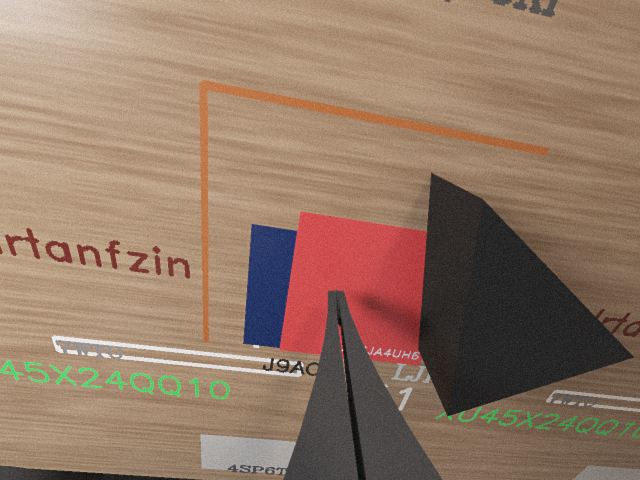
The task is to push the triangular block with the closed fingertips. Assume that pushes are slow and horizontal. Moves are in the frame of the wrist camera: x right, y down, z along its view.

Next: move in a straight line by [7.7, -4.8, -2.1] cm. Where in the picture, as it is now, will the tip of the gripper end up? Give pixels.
[534, 182]

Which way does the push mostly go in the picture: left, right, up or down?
right

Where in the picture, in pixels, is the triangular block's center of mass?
[491, 307]

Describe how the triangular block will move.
It slides, and turns clockwise by about 40° (seen from above).
